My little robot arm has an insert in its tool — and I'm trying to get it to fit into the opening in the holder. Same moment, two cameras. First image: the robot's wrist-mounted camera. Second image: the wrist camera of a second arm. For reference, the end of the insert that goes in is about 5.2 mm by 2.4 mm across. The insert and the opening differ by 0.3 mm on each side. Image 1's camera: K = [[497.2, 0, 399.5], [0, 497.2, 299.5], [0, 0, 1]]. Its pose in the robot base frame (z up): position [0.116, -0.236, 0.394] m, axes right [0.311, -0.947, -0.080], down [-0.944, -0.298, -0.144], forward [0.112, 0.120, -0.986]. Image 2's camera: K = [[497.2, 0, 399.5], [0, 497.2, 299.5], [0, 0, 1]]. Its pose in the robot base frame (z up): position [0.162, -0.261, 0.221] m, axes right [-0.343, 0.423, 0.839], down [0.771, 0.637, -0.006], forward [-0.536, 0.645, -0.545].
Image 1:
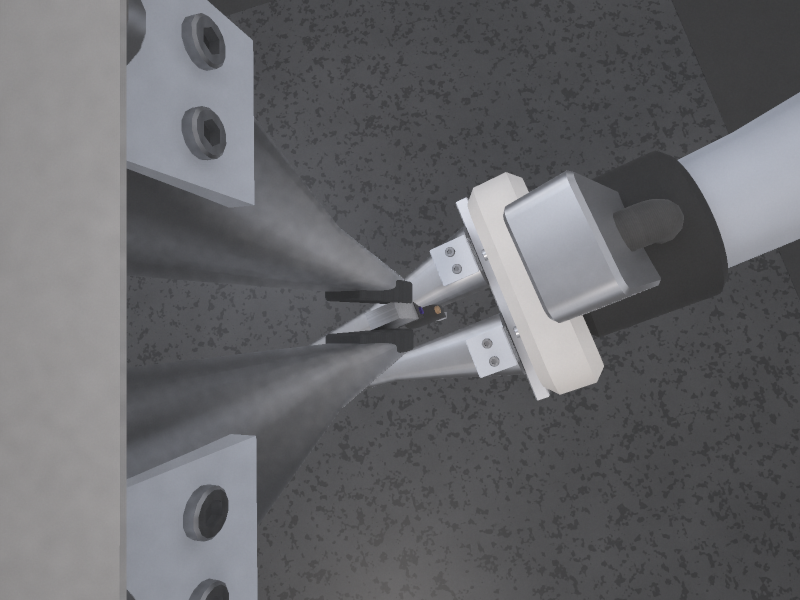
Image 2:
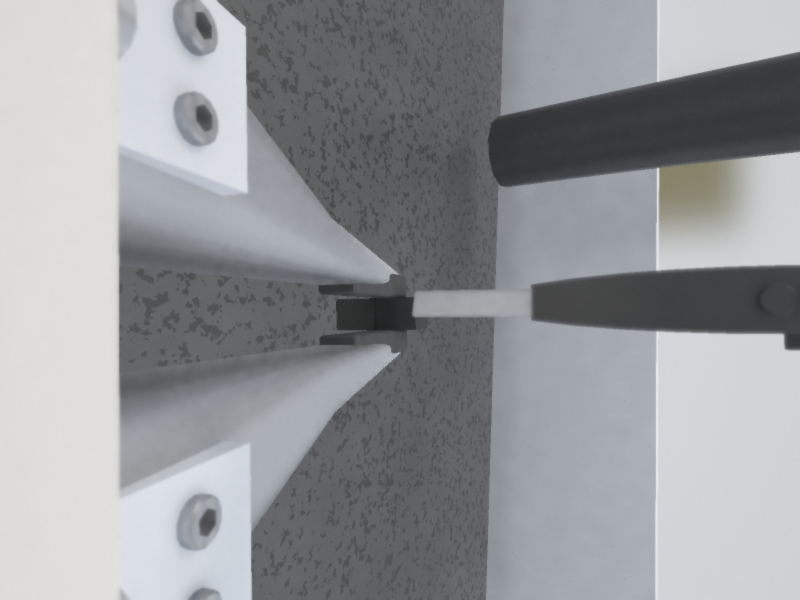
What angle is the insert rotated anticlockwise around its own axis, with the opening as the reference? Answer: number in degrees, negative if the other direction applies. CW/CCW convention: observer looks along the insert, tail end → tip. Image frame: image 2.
-1
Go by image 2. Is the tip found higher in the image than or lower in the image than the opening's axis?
Higher
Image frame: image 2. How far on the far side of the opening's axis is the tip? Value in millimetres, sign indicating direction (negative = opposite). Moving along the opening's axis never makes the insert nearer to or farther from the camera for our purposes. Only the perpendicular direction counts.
-91.0
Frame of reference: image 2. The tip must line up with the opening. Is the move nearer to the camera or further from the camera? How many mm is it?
Further, 91.0 mm
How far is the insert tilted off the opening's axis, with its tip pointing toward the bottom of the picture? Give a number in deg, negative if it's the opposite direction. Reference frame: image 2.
-1
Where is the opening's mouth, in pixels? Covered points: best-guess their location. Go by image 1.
(287,382)
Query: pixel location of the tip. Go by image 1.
(442,316)
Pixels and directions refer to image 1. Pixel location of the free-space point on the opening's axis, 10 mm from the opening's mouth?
(276,385)
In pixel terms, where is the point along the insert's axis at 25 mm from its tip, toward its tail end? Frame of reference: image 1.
(425,316)
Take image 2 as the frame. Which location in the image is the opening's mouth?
(421,312)
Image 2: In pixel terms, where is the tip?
(420,304)
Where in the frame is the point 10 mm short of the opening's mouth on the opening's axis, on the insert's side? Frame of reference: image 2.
(456,312)
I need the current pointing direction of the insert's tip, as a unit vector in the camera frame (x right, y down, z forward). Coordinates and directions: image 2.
[-0.95, 0.01, 0.31]
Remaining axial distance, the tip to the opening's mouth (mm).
25.2 mm
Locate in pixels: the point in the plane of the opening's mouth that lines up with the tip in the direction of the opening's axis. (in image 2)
(198,309)
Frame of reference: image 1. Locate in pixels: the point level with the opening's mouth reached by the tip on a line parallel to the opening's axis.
(455,316)
